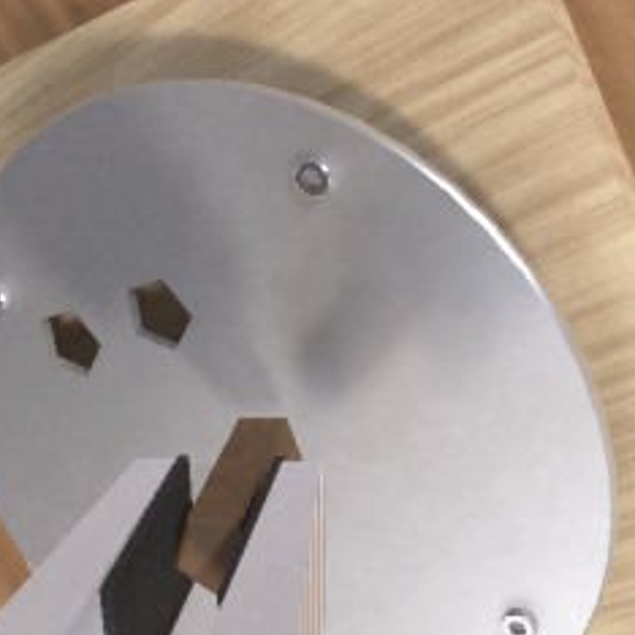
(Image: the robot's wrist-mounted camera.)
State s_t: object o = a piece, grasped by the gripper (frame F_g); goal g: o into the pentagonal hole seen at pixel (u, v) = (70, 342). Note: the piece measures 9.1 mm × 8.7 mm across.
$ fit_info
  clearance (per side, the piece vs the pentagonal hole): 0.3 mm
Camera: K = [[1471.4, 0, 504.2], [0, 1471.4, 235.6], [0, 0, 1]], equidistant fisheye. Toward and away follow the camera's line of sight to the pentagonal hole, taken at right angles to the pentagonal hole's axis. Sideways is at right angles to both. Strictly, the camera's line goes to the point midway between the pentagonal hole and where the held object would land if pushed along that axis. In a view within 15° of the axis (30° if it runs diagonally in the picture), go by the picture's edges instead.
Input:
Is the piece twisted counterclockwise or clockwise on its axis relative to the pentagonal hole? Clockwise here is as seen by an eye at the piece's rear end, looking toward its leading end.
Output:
clockwise
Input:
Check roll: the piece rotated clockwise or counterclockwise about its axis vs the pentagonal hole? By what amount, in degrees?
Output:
clockwise, 22.3°
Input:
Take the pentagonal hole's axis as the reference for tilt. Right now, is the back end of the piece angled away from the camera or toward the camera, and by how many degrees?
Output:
Toward the camera, 21.3 degrees
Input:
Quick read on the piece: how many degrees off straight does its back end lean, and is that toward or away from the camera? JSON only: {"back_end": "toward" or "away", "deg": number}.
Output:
{"back_end": "toward", "deg": 21.3}
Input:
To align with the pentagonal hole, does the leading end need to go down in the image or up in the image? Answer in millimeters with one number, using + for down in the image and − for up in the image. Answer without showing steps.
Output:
-25.4
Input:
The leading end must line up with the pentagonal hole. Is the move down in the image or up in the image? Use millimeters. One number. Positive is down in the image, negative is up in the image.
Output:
-25.4
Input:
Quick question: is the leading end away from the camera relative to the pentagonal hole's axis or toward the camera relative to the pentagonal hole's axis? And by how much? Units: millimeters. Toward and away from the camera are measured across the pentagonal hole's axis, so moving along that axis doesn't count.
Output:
toward, 22.4 mm
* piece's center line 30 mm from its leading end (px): [218, 551]
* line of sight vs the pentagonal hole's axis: 44.6°
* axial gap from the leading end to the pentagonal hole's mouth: 8.4 mm
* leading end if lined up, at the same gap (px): [32, 369]
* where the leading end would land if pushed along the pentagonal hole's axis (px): [297, 416]
